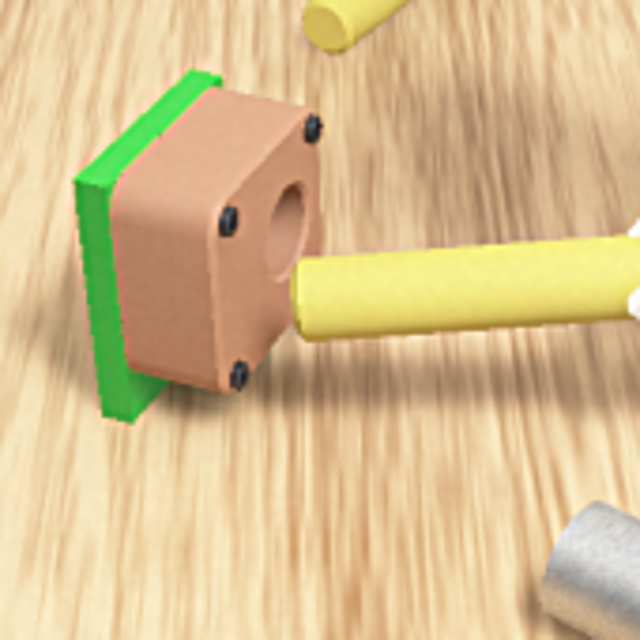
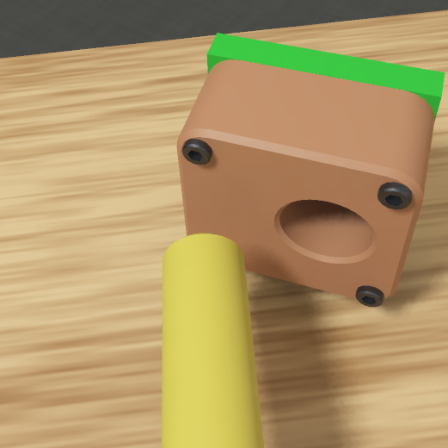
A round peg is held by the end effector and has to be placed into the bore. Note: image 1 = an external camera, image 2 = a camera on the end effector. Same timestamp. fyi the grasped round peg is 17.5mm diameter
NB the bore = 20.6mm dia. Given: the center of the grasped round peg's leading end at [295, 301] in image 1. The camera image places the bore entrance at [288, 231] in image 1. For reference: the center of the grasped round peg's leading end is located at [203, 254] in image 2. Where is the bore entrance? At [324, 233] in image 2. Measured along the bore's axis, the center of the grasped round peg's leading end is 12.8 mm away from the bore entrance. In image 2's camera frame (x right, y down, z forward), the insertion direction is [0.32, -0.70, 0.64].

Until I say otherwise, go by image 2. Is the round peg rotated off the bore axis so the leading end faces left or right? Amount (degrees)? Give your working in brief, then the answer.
Leading end at [203, 254]
30 mm back along its center line: [209, 384]
If it were straight, that would be at [153, 385]
The difference has a component of 54.5 px right
At about 5.4 px/mm, that's 54.5 / 5.4 = 10.1 mm
Its back end leans asin(10.1 / 30) = 20° that way, so its leading end points left
So: left, 20 degrees

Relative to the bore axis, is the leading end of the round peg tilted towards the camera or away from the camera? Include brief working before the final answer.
If it were straight, the round peg would be seen about 60° from end-on
It's seen about 51° from end-on
Its back end leans 60 - 51 = 9° towards the camera, so its leading end points away from the camera
So: away

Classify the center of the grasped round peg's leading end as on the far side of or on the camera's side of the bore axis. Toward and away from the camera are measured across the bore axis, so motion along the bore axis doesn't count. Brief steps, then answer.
Image 2: leading end at [203, 254], bore at [324, 233]
Image 1: leading end at [295, 301], bore at [288, 231]
Let g be the gap along the axis, d the offset away from image 2's camera, and s the offset to the right in image 2
s ≈ -23.5 mm
In image 2 it looks 11.4 mm out along the axis: 0.82 g + 0.57 d + 0.05 s = 11.4
In image 1 it looks 13.8 mm across the axis (down is positive): 0.89 d - 0.45 s = 13.8
Solving: g = 12.8 mm, d = 3.6 mm
So: far side

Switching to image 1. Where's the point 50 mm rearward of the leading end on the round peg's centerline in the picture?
[536, 284]

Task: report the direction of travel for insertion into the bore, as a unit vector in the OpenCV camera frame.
[-0.94, -0.23, 0.25]

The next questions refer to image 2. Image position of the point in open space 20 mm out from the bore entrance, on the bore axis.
[304, 313]

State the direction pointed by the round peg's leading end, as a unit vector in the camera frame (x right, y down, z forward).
[-0.03, -0.65, 0.76]

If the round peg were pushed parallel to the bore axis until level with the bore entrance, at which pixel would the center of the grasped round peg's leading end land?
[220, 208]

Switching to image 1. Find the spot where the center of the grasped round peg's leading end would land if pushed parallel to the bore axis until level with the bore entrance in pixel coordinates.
[239, 288]

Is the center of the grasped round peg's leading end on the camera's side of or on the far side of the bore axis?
camera's side

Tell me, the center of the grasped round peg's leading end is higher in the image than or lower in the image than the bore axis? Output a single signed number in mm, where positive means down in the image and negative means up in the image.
+14.1
